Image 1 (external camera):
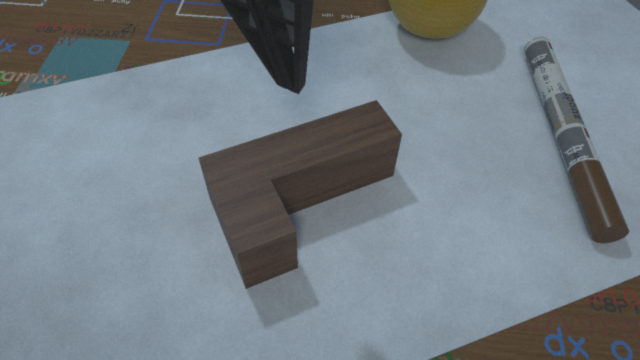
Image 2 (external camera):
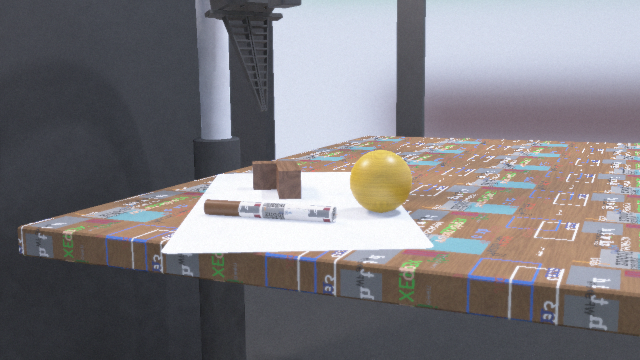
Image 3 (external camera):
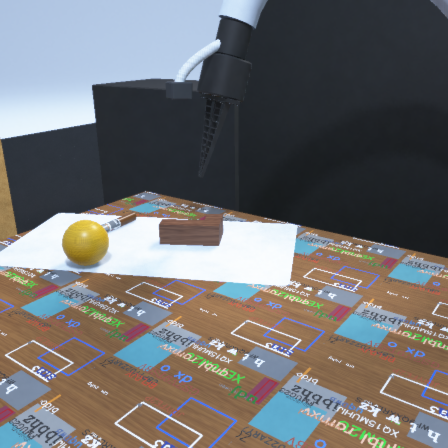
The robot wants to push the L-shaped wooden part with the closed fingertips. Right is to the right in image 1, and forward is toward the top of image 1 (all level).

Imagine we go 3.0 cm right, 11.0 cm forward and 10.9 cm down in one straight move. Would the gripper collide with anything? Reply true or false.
true
